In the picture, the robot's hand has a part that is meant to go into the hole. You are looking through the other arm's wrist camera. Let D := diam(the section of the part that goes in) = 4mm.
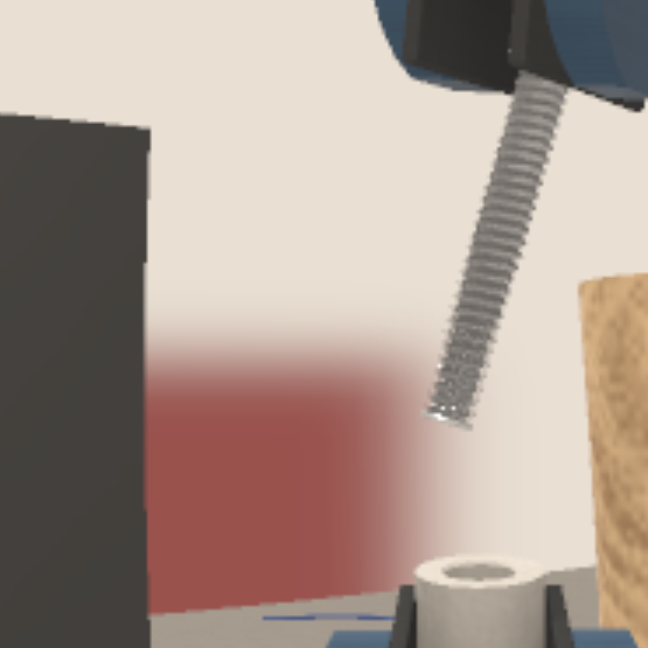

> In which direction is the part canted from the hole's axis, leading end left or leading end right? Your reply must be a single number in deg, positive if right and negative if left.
-16
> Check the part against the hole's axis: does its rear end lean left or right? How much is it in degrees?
16° right
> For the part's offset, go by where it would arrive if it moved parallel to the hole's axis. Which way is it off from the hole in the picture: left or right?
Left
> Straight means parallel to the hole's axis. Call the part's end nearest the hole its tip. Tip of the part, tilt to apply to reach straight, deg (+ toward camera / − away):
-7°
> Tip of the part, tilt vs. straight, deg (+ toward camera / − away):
7°
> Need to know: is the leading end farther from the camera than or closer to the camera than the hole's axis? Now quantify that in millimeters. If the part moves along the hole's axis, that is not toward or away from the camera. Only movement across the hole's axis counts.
0.9 mm farther
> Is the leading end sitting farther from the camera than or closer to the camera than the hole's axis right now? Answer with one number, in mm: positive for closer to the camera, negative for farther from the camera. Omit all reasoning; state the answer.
-0.9
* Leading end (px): (446, 423)
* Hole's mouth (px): (480, 570)
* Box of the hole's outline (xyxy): [444, 561, 516, 579]
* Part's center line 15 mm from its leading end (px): (504, 219)
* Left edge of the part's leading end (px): (419, 416)
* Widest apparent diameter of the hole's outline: 72 px
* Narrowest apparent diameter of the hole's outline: 18 px
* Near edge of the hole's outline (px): (480, 579)
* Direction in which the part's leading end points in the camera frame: [-0.27, 0.96, -0.07]
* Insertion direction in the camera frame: [0.00, 1.00, 0.07]
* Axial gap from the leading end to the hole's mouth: 10.4 mm
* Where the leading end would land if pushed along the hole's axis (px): (448, 567)
